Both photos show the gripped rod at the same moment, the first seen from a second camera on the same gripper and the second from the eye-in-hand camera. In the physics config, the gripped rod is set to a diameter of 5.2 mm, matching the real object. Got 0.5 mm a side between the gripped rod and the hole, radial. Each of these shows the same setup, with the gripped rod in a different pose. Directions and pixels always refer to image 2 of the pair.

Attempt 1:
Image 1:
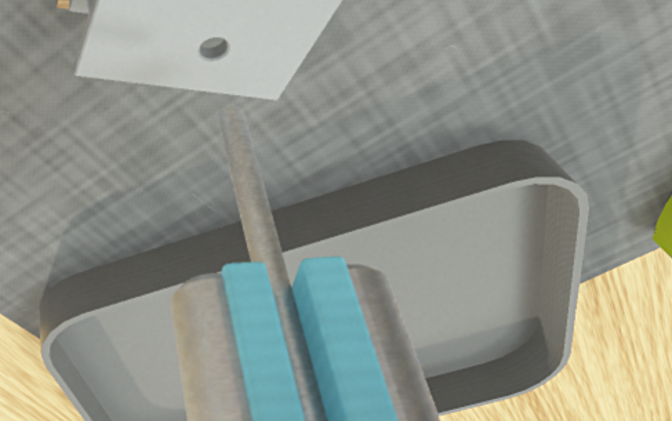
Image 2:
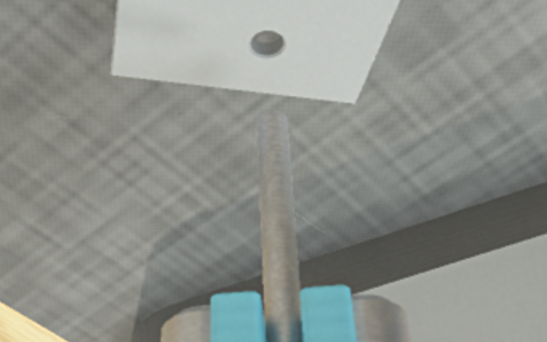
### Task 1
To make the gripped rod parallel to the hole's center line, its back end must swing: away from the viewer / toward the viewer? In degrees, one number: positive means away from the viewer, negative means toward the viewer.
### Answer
0
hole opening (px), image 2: [267, 44]

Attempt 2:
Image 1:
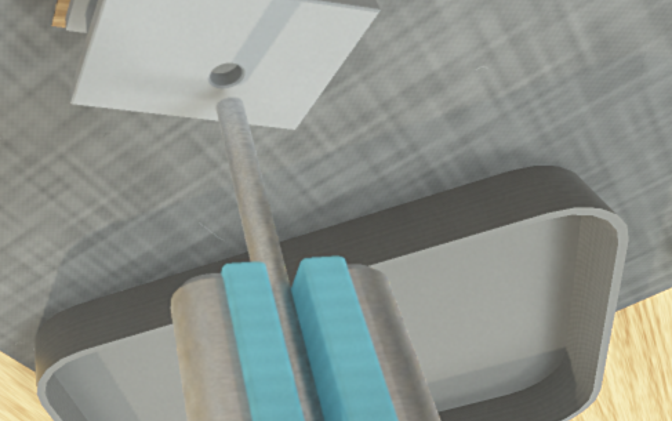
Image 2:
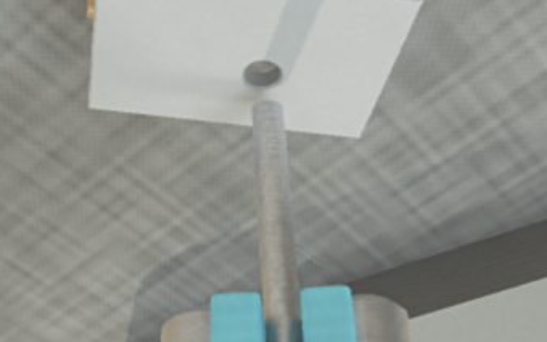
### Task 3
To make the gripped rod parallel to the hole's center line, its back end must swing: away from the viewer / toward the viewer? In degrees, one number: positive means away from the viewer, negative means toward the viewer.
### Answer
-4
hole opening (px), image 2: [261, 75]

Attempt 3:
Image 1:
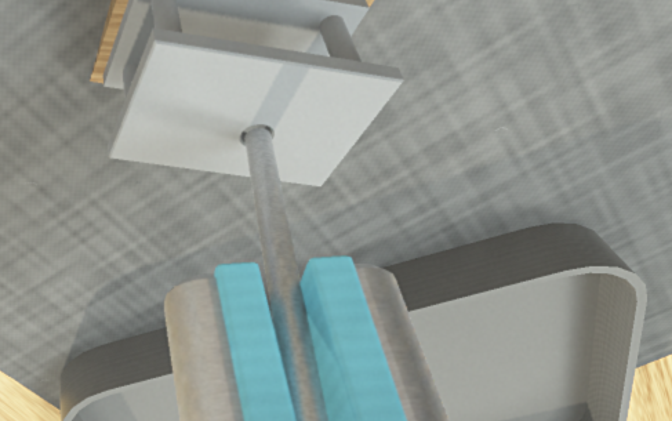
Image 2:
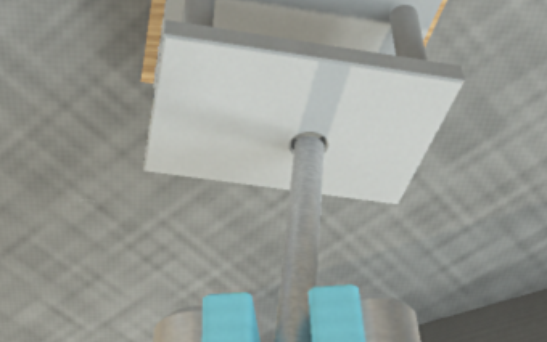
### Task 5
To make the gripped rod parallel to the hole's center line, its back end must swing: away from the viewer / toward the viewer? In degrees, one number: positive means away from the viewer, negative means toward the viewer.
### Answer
8
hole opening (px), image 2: [308, 145]
